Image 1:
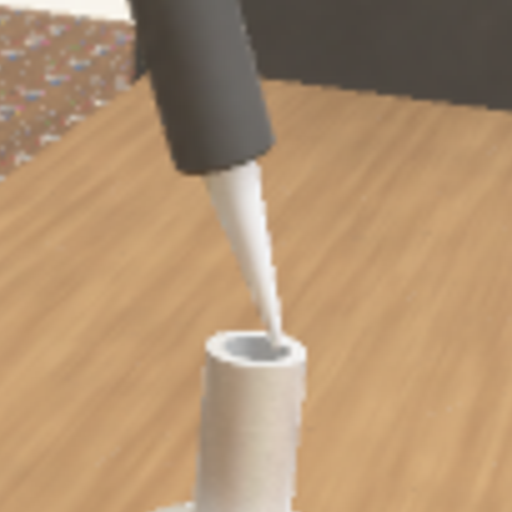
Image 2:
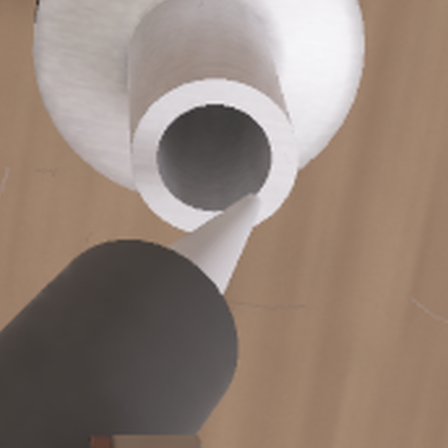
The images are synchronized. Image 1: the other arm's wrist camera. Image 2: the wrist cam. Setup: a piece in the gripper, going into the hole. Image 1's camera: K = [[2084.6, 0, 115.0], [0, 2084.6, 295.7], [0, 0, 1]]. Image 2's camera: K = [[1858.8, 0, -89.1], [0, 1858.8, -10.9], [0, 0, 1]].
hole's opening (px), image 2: (214, 158)
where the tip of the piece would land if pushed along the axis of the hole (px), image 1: (277, 359)
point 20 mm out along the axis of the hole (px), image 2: (227, 244)
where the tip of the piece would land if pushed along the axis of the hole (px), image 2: (250, 194)
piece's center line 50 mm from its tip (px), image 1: (187, 20)
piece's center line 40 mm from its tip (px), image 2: (95, 388)

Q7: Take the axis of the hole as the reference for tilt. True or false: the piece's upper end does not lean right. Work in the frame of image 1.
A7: true

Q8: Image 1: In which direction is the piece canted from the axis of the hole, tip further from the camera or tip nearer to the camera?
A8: nearer

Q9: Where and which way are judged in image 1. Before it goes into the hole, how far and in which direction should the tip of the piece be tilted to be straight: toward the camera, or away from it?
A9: 2° away from the camera
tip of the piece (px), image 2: (252, 203)

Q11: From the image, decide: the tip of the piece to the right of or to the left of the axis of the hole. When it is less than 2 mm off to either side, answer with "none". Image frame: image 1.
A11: right
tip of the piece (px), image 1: (278, 345)
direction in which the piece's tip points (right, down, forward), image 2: [0.44, -0.23, 0.87]
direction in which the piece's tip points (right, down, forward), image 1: [0.28, 0.93, 0.26]

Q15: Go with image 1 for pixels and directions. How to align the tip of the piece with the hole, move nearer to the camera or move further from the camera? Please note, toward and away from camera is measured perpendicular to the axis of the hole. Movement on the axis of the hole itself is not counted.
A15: further

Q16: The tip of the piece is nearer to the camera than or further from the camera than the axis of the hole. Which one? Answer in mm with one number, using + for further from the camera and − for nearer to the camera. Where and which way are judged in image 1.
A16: -4
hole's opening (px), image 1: (256, 348)
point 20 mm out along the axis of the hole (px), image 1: (268, 221)

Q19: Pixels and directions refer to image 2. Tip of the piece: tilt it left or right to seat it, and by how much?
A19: Left by 20°

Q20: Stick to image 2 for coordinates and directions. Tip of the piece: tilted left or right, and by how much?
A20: Right by 20°

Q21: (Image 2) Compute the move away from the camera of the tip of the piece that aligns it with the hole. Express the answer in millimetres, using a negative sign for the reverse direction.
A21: -4
